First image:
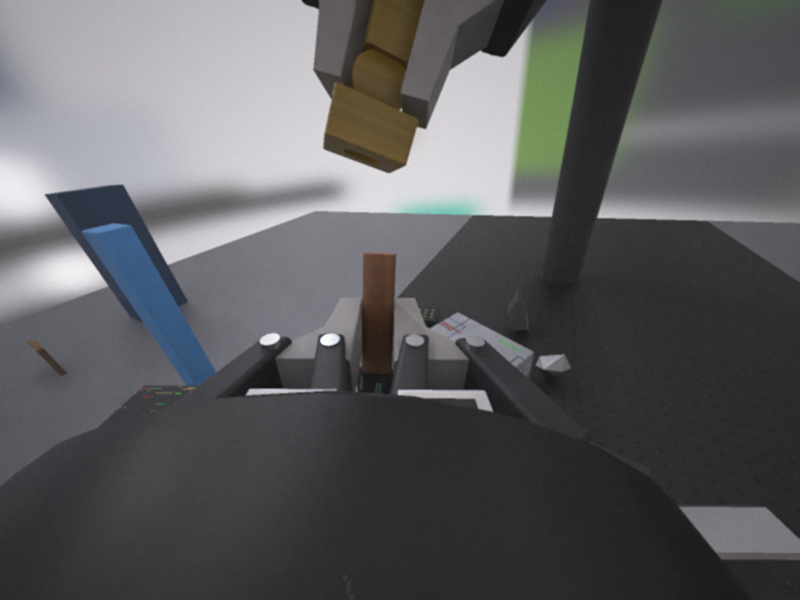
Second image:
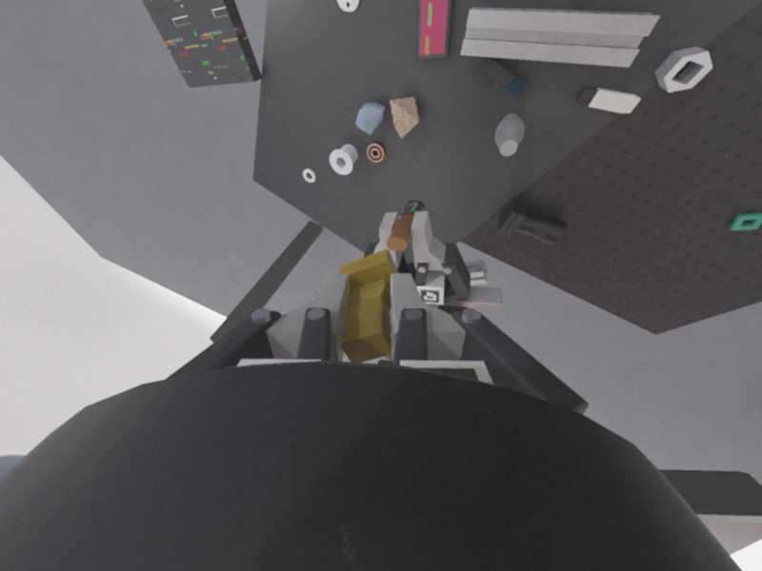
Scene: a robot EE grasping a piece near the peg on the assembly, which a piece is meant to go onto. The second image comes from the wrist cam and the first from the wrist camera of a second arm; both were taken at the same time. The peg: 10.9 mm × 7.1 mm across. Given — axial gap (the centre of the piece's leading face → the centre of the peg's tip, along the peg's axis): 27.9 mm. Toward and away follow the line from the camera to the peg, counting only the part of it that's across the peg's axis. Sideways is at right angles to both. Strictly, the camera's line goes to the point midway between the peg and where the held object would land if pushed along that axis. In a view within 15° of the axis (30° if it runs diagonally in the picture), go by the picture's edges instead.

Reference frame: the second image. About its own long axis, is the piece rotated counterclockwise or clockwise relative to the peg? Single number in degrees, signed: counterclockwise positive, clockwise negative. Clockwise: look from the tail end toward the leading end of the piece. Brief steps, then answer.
Across its leading end, its midline runs from [347, 283] to [396, 267]
Matched to the peg, that would run from [345, 275] to [397, 275]
So it's rolled about 21° counterclockwise
=> +21
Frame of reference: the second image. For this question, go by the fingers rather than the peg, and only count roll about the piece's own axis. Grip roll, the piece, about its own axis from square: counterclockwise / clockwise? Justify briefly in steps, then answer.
Across its leading end, its midline runs from [347, 283] to [396, 267]
Square in the fingers, that would run from [345, 275] to [397, 275]
So it's rolled about 21° counterclockwise
=> counterclockwise
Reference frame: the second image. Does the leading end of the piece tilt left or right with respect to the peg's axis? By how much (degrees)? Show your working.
Leading end at [371, 275]
30 mm back along its center line: [368, 320]
If it were straight, that would be at [346, 319]
The difference has a component of 19.5 px right
At about 3.01 px/mm, that's 19.5 / 3.01 = 6.5 mm
Its tail end leans asin(6.5 / 30) = 13° that way, so its leading end points left
=> left, 13°
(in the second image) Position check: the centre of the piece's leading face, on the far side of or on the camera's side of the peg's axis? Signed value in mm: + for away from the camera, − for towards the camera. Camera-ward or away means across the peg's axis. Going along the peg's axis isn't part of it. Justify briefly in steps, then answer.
The second image: leading end at [371, 275], peg at [396, 244]
The first image: leading end at [362, 157], peg at [379, 253]
Let g be the gap along the axis, d the offset away from the second image's camera, and s the offset to the right in the second image
s ≈ -3.3 mm
In the second image it looks 16.8 mm out along the axis: 0.43 g + 0.9 d + 0.03 s = 16.8
In the first image it looks 27.7 mm out along the axis: 1.0 g - 0.06 d - 0.04 s = 27.7
Solving: g = 27.9 mm, d = 5.4 mm
=> +5.4
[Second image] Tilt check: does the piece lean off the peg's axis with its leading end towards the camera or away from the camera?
away
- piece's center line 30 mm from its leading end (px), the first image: [390, 40]
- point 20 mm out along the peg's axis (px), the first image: [381, 188]
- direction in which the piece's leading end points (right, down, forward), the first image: [-0.28, 0.94, 0.21]
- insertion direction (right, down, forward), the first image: [-0.03, 0.98, 0.20]
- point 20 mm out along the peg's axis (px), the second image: [387, 261]
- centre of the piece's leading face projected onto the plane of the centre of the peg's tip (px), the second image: [386, 249]
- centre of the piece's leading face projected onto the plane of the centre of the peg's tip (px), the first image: [361, 253]
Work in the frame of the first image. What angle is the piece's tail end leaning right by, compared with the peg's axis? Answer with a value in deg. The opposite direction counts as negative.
+14
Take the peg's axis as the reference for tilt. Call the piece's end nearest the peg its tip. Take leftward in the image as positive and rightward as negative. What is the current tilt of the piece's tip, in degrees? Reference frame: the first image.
14°
